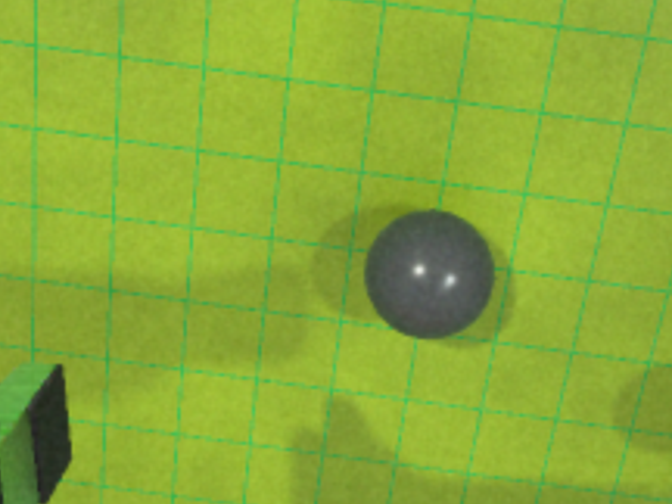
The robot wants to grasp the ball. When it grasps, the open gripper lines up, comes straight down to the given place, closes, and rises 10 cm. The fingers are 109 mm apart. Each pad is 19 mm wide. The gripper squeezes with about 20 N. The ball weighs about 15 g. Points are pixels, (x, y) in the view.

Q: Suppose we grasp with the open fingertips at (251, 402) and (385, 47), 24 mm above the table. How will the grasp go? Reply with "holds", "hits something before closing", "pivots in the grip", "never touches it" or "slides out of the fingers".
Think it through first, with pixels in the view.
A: Way in: clear.
Between the pads: nothing. They close 7 mm to the side of it.
Answer: never touches it
